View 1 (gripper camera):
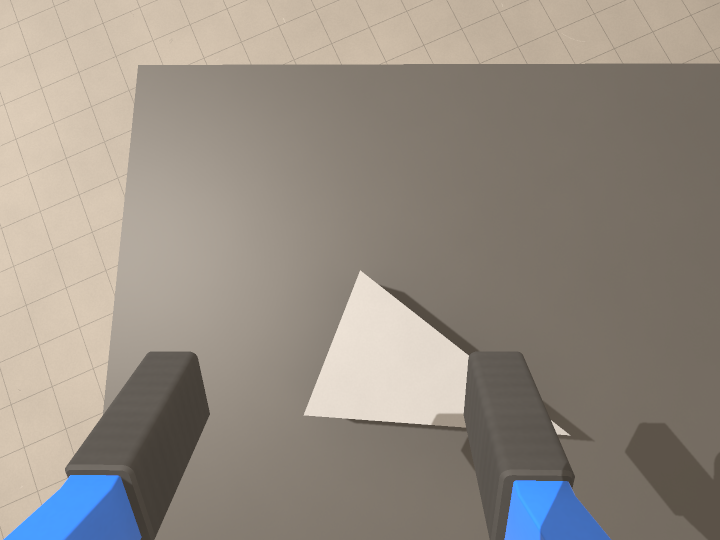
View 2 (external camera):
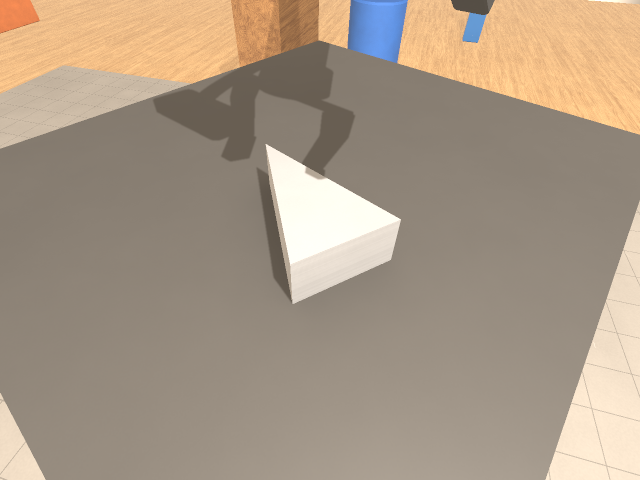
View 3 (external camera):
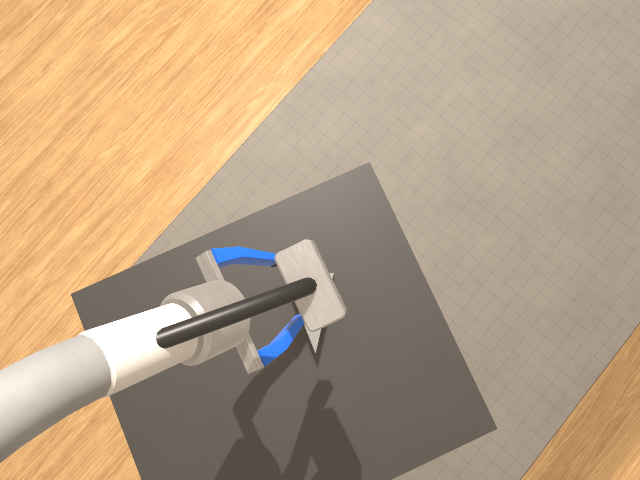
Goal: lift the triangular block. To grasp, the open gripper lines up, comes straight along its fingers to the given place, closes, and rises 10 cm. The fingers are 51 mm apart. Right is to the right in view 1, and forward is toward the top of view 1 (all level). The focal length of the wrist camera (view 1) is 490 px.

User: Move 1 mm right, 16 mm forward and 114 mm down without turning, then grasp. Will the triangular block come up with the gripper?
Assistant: No

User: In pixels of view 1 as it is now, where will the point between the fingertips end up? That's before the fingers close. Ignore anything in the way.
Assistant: (362, 324)

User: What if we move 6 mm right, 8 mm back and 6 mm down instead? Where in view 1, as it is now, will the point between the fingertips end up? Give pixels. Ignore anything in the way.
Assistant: (365, 423)

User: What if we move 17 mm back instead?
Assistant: (332, 477)

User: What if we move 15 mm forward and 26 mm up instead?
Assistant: (316, 292)

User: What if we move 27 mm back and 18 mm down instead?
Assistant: (340, 502)

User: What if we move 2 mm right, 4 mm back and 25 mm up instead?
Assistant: (330, 431)

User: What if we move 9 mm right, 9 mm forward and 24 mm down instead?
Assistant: (382, 339)

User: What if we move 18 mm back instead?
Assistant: (332, 480)

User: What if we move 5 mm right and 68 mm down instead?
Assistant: (369, 368)
